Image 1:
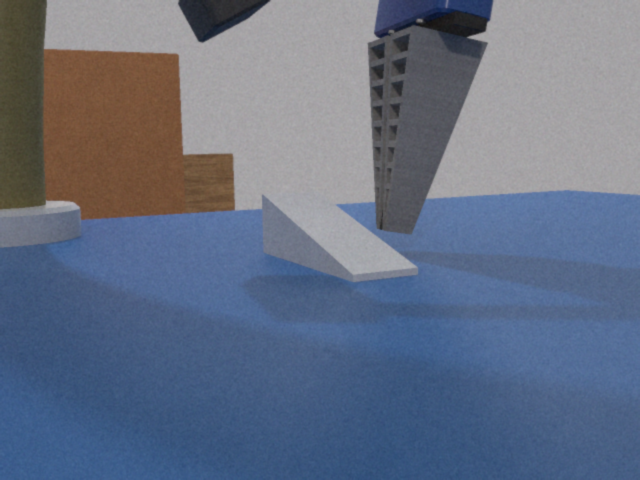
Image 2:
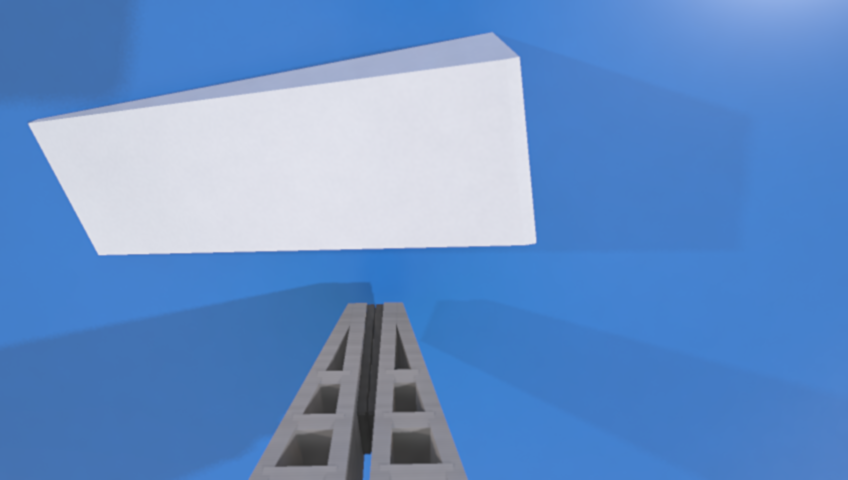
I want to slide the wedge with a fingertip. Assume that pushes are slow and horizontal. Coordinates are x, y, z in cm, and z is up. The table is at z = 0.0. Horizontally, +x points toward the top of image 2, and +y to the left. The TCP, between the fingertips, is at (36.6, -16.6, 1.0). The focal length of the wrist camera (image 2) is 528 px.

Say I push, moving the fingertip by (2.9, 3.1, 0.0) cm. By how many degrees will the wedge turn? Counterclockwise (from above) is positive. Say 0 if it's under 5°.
-19
